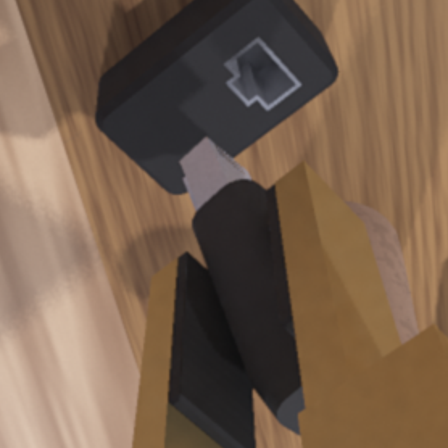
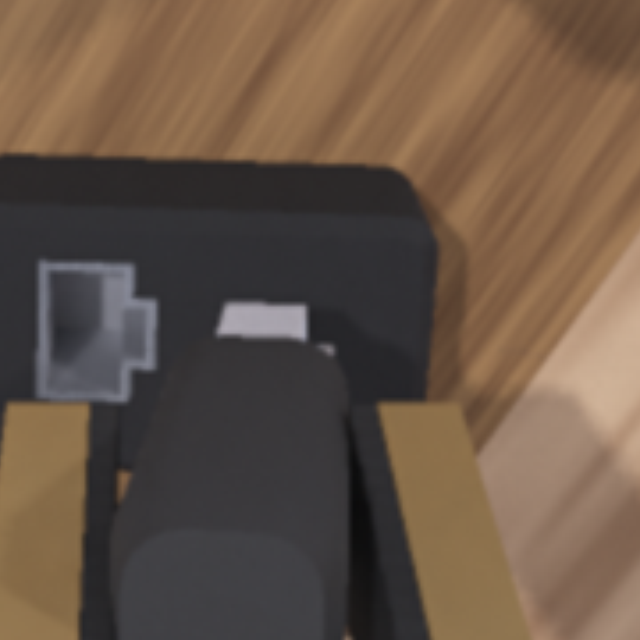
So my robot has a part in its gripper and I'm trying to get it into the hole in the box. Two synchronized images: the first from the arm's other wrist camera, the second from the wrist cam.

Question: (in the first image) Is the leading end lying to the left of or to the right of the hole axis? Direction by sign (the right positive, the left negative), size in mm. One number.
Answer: -12.3

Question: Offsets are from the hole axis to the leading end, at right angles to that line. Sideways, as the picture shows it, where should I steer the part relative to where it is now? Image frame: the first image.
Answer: Further right

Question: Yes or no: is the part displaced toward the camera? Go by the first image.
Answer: No

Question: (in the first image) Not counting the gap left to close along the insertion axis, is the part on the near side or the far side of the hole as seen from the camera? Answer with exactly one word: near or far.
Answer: far

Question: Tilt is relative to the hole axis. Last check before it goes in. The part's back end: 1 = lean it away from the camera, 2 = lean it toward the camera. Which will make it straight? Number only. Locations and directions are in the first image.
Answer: 2

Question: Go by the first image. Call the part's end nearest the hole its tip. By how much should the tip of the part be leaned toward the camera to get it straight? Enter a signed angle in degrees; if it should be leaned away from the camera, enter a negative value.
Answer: -4.7°

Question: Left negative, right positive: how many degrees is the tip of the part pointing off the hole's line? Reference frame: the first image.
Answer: -10.1°

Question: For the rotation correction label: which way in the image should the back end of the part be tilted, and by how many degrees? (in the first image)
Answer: Left, 10.1°

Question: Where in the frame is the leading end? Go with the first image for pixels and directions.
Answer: (213, 165)

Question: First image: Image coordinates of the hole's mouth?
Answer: (263, 74)

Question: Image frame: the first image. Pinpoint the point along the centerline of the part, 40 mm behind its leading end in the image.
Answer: (286, 323)

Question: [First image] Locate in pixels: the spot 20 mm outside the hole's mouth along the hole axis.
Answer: (277, 127)

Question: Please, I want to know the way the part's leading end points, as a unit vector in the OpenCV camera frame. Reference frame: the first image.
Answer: [-0.26, -0.49, 0.83]

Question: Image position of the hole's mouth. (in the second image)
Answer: (84, 332)

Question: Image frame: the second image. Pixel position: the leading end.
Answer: (264, 372)

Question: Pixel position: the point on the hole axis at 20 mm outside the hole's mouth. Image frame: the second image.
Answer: (77, 430)

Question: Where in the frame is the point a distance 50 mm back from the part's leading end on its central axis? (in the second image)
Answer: (226, 598)

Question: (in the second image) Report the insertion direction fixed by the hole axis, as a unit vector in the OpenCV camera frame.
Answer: [0.00, -0.30, 0.95]

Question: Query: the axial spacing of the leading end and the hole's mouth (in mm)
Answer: 12.7 mm

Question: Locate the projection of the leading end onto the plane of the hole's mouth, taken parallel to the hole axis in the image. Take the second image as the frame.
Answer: (256, 313)

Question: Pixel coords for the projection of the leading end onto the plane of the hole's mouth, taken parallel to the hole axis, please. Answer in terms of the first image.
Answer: (208, 130)

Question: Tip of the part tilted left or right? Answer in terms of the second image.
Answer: Right

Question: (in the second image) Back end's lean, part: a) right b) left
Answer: b
